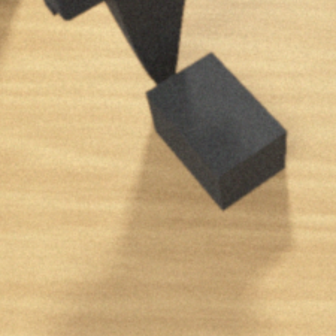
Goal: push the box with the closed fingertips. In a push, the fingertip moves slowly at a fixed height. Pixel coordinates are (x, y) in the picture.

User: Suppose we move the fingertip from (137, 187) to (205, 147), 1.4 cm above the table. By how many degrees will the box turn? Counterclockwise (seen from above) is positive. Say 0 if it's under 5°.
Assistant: 0
